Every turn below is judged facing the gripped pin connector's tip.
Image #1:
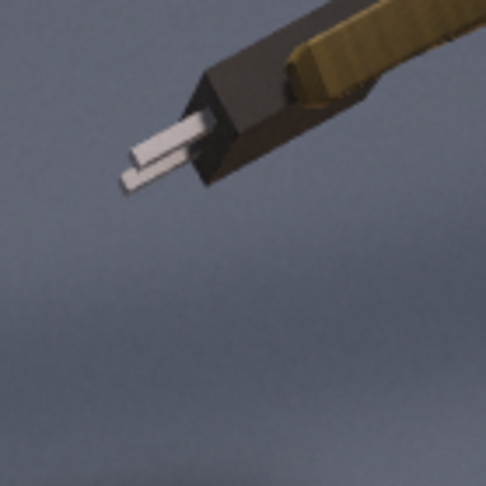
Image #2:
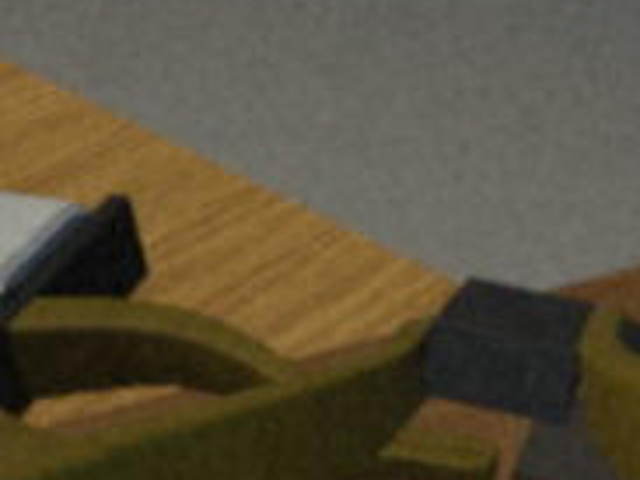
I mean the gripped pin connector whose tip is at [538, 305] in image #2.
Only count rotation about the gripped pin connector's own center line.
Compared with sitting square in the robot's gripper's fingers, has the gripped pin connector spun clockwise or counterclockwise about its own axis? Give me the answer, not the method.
Counterclockwise
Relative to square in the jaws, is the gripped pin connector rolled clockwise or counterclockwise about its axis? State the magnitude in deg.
Counterclockwise, 16°
